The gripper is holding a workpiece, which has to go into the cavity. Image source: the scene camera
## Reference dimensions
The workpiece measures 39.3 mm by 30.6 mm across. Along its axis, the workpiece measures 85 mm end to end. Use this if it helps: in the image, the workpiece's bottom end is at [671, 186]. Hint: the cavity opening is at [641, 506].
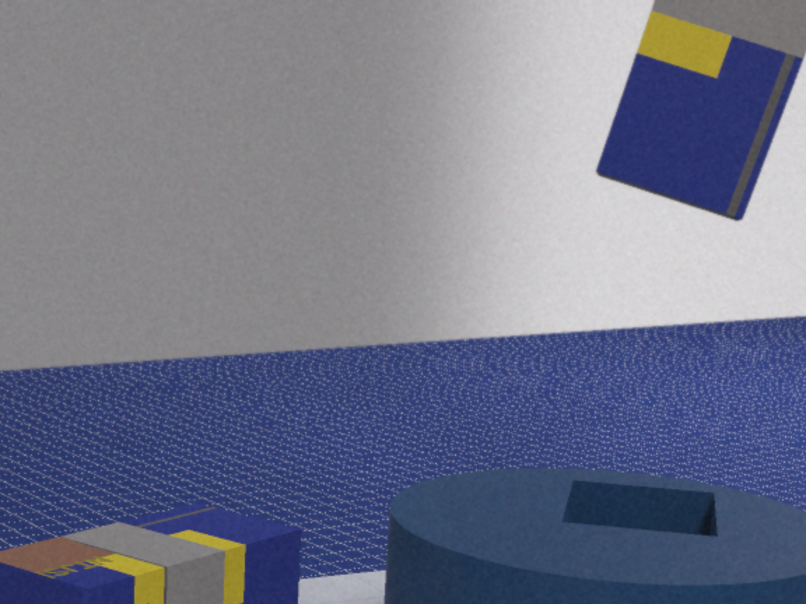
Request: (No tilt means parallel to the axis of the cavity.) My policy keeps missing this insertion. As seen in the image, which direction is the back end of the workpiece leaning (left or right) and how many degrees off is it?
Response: Right, 15 degrees
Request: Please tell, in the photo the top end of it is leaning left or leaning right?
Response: right
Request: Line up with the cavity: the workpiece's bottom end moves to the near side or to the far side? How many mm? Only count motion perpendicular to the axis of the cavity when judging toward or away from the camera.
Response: Far side, 17.9 mm
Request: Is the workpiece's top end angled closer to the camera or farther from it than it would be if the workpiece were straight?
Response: It's angled closer to the camera.
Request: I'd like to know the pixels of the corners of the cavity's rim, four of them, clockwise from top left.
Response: [573, 480], [714, 492], [717, 536], [561, 522]
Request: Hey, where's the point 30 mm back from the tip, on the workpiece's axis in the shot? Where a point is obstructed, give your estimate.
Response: [722, 45]
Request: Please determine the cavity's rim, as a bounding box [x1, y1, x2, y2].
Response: [561, 480, 717, 536]
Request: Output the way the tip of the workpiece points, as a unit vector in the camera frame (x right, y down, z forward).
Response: [-0.27, 0.89, 0.36]
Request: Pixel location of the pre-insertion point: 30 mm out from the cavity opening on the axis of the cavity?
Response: [653, 378]
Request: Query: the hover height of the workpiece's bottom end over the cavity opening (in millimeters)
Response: 73.9 mm
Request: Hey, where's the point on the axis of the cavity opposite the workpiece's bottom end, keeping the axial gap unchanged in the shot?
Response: [672, 181]
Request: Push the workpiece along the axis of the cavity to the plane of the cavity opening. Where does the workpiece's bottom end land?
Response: [639, 525]
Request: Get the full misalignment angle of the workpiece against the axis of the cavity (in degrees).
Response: 15 deg
